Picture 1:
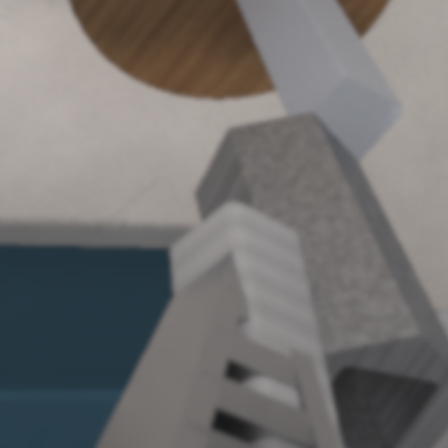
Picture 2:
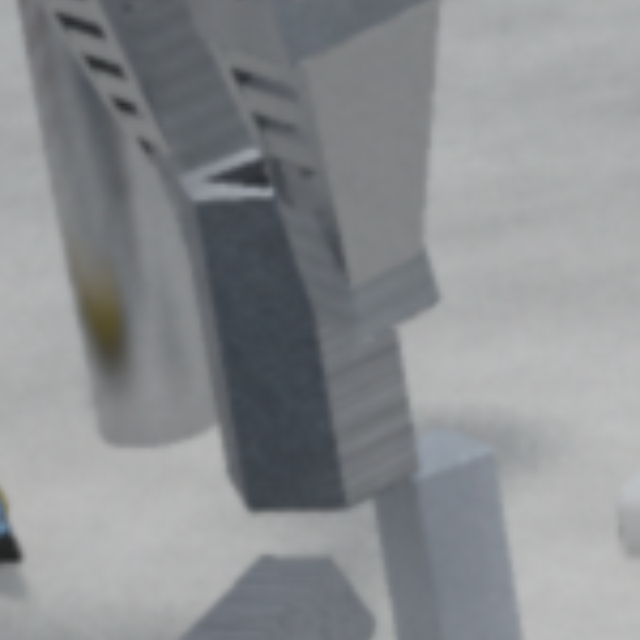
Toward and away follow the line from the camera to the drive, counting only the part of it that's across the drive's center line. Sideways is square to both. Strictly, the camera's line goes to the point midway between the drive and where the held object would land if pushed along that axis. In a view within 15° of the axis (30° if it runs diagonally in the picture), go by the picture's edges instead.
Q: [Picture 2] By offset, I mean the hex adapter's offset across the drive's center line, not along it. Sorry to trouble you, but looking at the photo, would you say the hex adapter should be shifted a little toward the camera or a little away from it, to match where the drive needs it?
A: away

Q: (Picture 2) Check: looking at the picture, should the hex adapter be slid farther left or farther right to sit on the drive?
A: Farther right

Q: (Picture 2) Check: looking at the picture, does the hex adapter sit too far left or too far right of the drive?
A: Too far left

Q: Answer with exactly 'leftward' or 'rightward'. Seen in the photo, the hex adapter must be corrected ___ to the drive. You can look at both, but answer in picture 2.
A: rightward

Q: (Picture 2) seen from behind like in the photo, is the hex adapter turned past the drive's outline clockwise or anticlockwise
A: anticlockwise

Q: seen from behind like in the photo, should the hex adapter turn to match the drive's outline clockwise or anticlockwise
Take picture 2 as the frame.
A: clockwise
